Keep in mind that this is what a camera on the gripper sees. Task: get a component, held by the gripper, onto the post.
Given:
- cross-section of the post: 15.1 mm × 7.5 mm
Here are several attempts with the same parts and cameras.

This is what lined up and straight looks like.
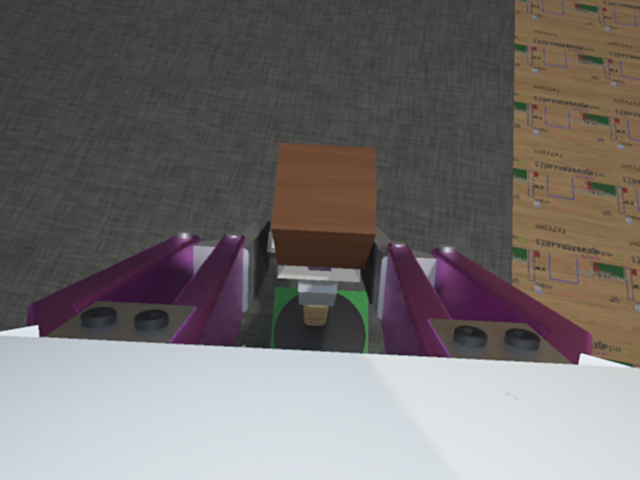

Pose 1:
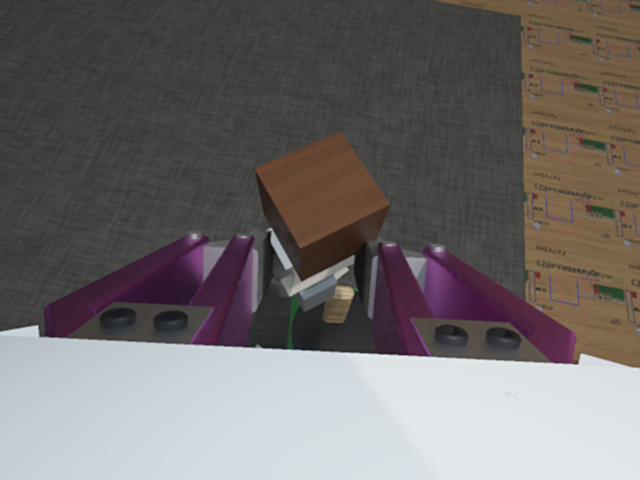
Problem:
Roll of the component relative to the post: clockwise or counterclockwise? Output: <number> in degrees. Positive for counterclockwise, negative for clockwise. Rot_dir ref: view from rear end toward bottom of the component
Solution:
32.2
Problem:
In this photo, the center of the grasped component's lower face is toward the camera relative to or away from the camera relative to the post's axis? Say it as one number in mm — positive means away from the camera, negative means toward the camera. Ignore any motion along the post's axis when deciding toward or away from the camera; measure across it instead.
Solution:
-5.6
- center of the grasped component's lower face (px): (314, 295)
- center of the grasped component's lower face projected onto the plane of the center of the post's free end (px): (314, 295)

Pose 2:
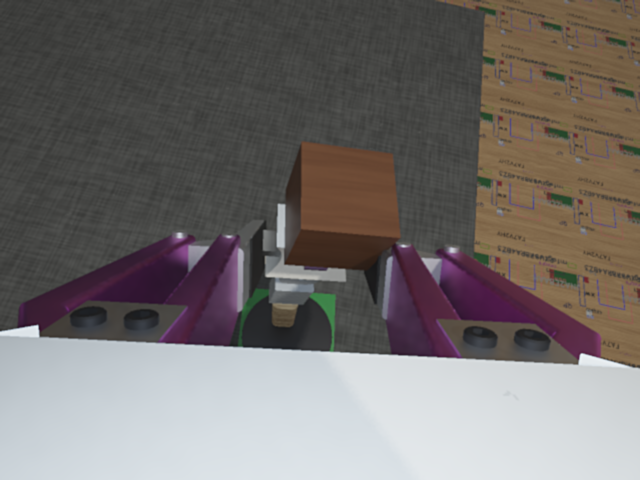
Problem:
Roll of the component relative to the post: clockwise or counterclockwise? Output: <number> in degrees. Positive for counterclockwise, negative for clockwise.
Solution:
3.3
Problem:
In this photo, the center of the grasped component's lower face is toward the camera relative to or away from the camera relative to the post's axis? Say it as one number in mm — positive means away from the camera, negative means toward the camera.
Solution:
0.0
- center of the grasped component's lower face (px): (286, 293)
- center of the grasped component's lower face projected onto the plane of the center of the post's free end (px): (285, 301)

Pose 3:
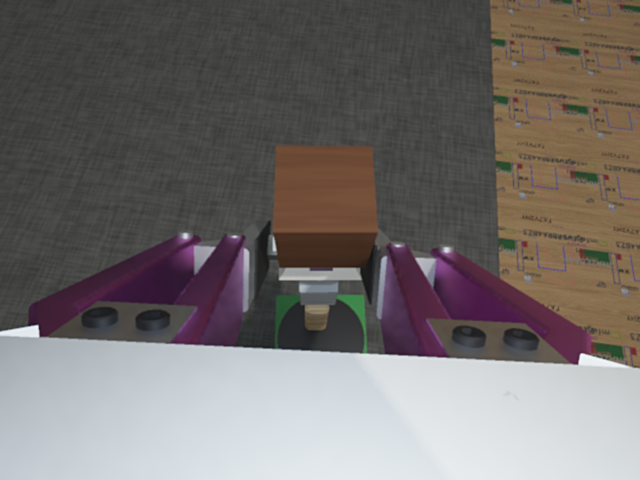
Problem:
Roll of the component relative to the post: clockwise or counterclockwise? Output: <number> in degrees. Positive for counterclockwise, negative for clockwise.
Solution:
0.0
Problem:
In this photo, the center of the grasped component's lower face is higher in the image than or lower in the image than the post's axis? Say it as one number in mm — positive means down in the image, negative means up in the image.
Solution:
-0.1
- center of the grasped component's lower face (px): (317, 294)
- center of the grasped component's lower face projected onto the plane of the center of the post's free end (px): (316, 306)

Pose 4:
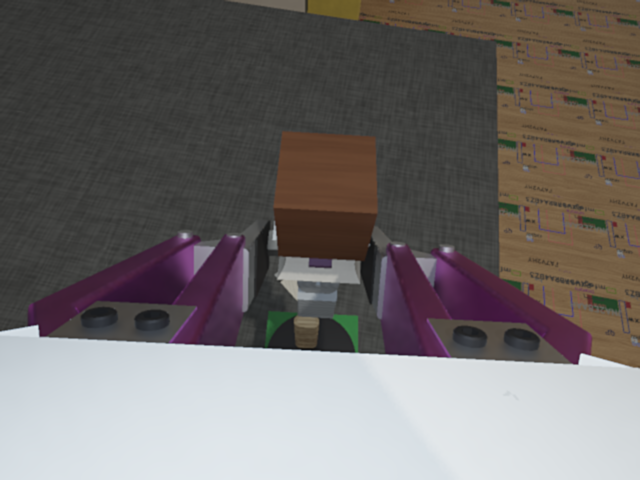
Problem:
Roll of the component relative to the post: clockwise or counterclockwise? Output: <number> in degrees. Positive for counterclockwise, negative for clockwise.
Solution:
0.0
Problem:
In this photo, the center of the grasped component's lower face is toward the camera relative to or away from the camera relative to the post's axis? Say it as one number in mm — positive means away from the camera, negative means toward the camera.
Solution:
-0.7
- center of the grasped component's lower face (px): (315, 307)
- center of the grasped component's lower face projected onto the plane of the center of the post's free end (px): (314, 321)

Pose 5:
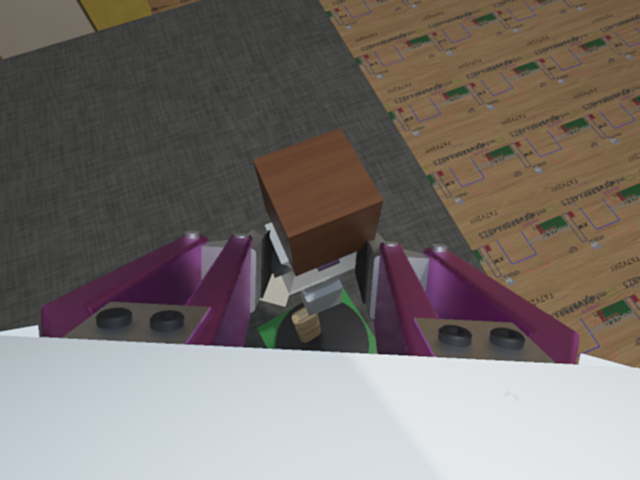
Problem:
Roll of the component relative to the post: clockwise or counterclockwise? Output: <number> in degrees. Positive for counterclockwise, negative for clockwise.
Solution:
-6.5
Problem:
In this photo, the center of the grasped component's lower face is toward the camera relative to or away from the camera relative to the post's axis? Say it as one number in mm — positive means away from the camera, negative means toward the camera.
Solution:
3.0
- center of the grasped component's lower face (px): (321, 300)
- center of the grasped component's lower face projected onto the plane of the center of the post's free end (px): (321, 304)
